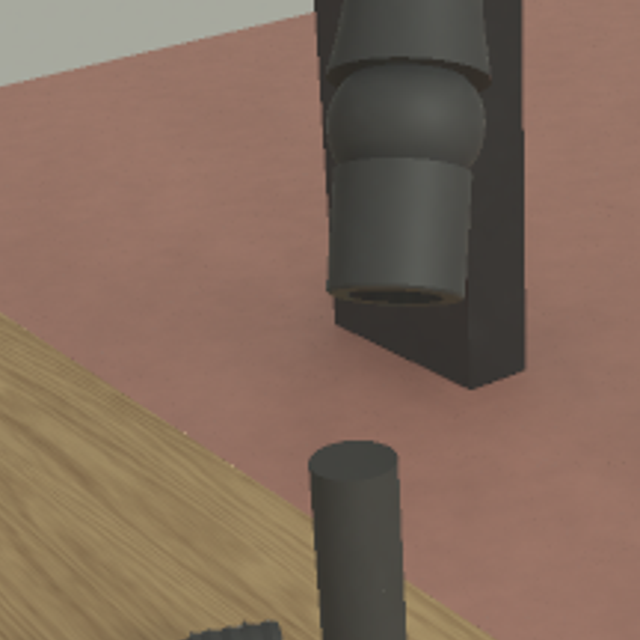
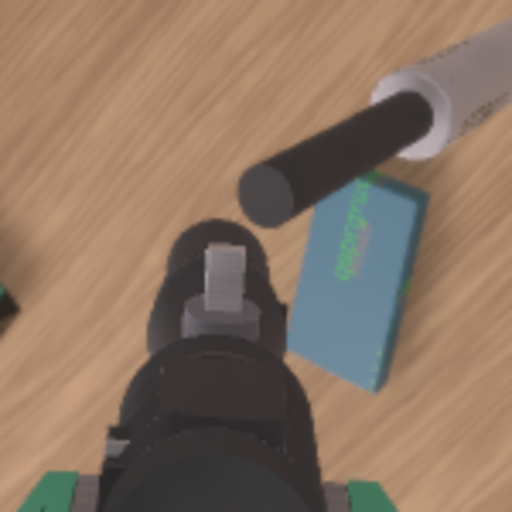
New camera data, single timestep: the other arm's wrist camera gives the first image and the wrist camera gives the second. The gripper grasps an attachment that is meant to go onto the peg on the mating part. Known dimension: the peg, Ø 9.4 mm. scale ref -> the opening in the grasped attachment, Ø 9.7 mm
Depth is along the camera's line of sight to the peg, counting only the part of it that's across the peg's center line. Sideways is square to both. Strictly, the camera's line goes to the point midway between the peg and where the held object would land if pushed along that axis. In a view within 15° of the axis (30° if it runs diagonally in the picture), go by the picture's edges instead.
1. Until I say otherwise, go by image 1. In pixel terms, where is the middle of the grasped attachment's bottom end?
(394, 296)

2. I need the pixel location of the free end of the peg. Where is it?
(353, 460)

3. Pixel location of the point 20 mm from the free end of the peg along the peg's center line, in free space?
(342, 280)

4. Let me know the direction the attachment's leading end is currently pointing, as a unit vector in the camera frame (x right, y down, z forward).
[-0.06, 1.00, -0.02]

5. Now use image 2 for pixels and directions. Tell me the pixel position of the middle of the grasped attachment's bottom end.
(217, 269)

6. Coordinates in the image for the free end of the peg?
(264, 196)

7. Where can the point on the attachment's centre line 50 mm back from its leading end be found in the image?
(215, 462)

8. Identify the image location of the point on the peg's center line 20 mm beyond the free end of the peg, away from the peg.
(194, 236)

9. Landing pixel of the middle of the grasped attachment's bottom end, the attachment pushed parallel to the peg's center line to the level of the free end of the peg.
(277, 231)

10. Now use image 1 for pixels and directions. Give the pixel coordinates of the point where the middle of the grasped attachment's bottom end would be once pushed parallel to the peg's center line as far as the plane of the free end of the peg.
(402, 453)

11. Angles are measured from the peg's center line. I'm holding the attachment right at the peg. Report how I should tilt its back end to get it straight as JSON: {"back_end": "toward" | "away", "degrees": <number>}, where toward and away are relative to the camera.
{"back_end": "toward", "degrees": 29.2}

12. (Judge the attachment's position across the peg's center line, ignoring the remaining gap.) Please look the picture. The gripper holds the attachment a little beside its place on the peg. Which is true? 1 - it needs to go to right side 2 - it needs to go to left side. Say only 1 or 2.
2

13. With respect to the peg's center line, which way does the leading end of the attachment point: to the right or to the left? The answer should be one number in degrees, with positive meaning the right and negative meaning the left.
-6.6

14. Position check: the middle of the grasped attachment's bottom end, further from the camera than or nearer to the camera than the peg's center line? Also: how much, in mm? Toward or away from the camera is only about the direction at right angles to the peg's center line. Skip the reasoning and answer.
Further, 0.9 mm

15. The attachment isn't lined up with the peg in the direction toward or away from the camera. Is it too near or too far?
Too far
